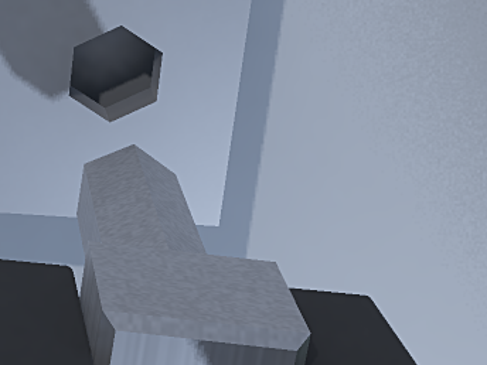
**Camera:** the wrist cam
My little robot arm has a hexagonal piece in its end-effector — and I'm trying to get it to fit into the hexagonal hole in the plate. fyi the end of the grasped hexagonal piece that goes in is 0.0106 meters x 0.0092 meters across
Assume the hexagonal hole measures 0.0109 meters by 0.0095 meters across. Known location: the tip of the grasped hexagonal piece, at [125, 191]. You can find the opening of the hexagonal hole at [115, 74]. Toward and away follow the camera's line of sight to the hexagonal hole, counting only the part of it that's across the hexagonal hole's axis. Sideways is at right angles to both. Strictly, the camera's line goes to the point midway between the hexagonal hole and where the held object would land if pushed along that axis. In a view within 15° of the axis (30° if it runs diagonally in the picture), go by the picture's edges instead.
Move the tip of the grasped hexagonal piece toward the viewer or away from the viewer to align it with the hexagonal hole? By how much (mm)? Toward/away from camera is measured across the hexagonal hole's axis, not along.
7 mm toward

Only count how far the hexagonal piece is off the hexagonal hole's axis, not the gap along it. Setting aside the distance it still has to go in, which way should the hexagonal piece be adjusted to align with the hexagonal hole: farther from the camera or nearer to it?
Nearer

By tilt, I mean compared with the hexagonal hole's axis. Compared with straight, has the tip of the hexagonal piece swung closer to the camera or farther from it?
farther

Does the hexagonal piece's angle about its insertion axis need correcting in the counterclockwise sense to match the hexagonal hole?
Yes.

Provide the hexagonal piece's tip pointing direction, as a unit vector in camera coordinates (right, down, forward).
[0.02, -0.30, 0.95]

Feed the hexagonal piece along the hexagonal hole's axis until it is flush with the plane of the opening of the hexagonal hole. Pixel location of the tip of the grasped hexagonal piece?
[109, 145]
